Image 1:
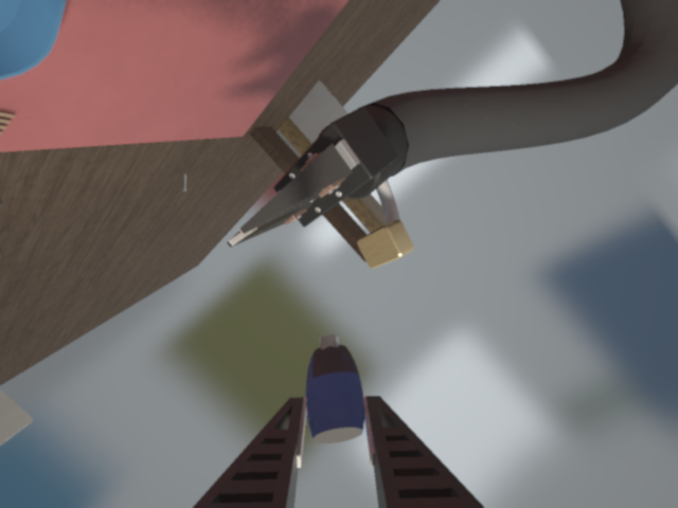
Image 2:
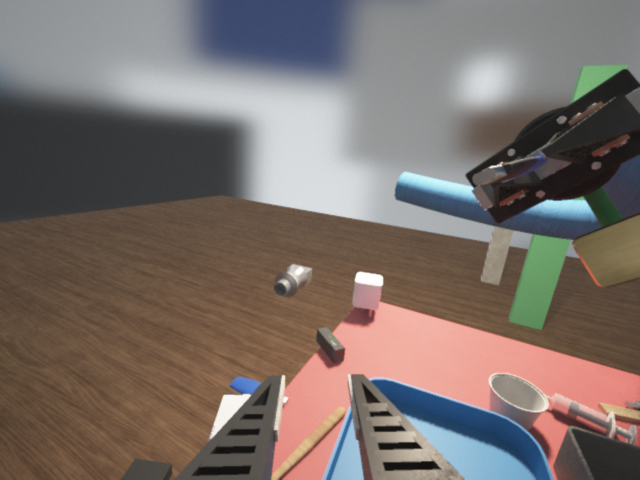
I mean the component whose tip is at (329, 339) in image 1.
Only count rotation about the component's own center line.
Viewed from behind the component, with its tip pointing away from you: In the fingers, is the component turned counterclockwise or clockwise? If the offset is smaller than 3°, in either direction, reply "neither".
counterclockwise

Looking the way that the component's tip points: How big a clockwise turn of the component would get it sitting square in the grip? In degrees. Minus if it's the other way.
7
